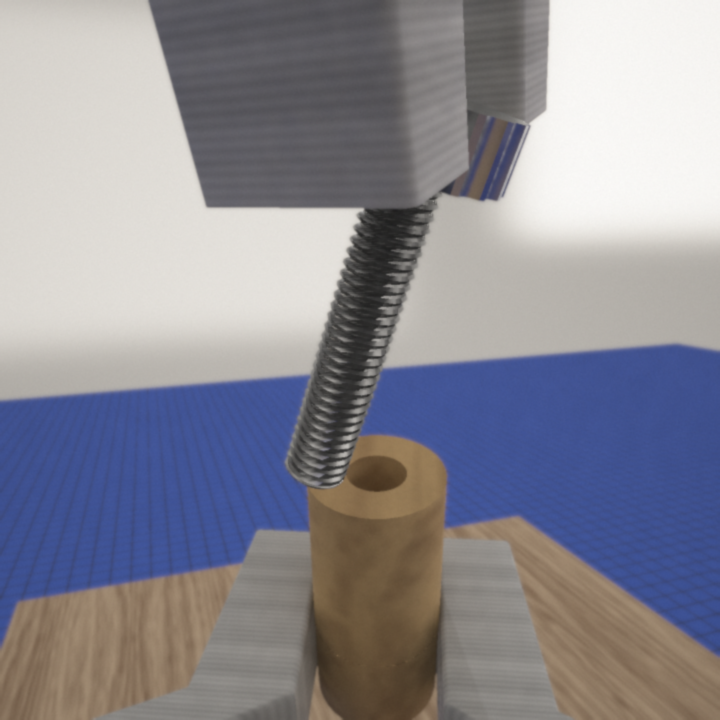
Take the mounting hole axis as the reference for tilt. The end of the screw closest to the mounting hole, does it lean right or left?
It leans left.
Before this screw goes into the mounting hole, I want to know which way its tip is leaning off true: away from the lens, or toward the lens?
Away from the lens
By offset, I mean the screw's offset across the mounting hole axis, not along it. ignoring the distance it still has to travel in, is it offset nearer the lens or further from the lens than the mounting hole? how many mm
nearer the lens, 8.0 mm
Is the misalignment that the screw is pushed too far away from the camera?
No
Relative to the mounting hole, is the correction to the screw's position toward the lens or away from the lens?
Away from the lens
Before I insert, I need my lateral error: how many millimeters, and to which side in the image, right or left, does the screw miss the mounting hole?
6.3 mm, left
